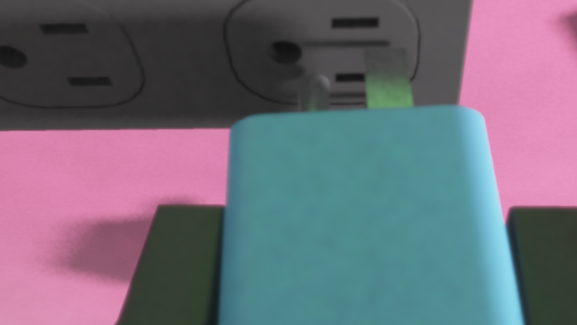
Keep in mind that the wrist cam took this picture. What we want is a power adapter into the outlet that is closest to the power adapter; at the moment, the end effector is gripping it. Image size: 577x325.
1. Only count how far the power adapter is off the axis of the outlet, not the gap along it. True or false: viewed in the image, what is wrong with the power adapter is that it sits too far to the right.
True
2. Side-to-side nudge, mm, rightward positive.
-5 mm
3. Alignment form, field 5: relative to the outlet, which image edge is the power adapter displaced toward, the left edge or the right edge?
Right edge
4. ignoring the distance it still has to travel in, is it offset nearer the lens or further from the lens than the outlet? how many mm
further from the lens, 4 mm
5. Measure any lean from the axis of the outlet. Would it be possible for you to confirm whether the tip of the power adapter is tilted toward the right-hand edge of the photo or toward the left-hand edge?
It is tilted toward the left-hand edge.
